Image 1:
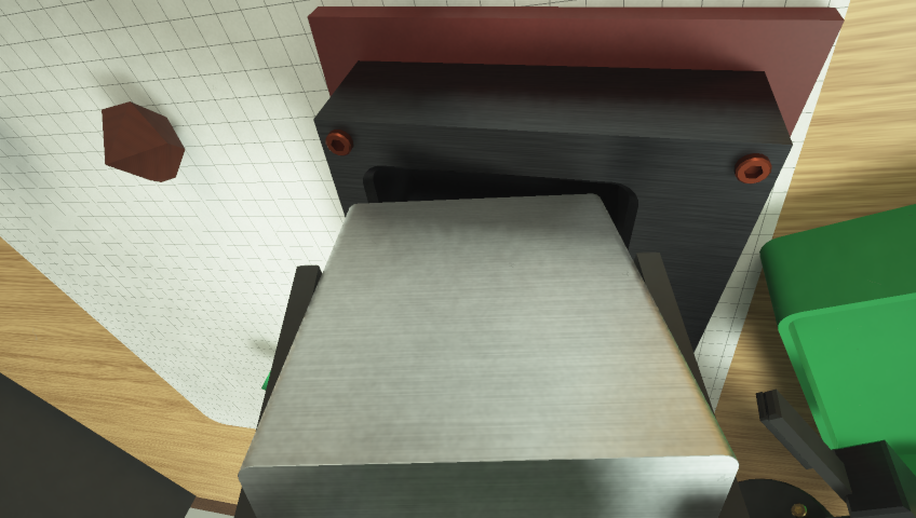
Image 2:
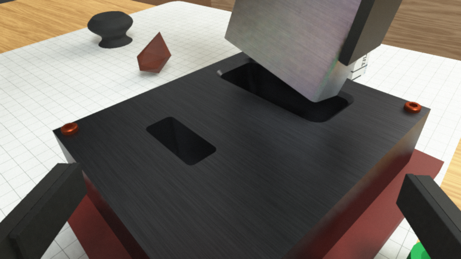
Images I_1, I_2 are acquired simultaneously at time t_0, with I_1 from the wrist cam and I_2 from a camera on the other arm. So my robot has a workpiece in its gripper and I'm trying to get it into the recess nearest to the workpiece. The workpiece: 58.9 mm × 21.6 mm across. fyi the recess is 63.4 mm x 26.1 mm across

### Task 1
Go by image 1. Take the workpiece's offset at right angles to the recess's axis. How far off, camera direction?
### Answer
1.1 mm too close to the camera.
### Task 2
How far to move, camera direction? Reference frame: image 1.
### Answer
1.1 mm away from the camera.
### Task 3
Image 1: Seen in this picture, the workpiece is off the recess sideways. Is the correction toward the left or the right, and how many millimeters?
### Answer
Toward the right, 3.3 mm
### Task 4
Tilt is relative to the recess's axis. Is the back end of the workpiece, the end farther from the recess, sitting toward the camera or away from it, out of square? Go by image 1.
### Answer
Toward the camera
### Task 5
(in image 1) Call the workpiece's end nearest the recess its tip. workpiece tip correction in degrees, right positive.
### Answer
9.3
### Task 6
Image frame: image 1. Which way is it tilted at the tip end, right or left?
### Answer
left
